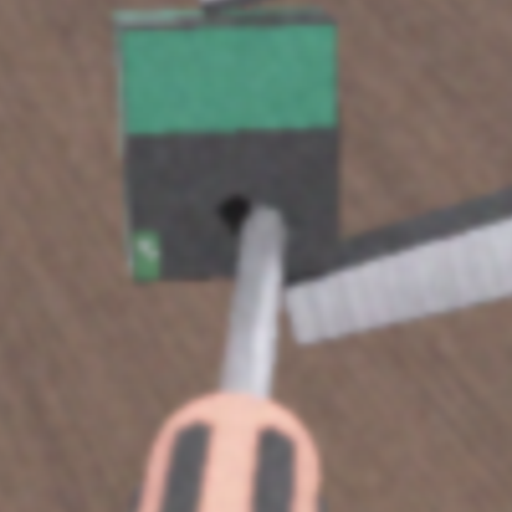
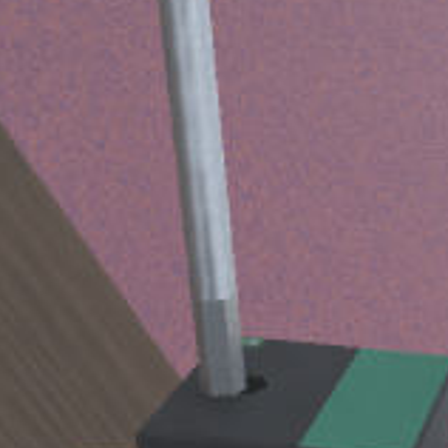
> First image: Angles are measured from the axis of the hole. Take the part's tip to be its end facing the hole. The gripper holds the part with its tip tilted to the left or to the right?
The tip is tilted to the right.
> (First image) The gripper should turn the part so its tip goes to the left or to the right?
So the tip goes to the left.
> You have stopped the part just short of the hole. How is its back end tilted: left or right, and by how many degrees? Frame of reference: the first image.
Left, 8°
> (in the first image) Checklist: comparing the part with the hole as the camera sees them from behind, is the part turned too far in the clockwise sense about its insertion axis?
No
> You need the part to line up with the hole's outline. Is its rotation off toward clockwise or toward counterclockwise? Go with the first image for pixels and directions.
It's off toward counterclockwise.
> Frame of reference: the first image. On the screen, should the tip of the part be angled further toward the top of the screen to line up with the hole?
No
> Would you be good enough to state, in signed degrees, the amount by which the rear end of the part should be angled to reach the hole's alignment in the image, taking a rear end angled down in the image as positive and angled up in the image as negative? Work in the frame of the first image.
-5°
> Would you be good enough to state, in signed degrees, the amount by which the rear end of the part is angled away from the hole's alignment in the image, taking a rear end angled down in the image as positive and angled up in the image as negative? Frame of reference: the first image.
+5°
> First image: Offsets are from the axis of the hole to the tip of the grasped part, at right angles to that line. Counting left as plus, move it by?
3.1 mm
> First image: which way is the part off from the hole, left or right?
right
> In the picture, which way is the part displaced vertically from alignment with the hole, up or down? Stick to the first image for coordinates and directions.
Down
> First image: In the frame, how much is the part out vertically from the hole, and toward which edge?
1.1 mm, toward the bottom edge
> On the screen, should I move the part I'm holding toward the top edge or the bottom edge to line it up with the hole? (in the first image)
top
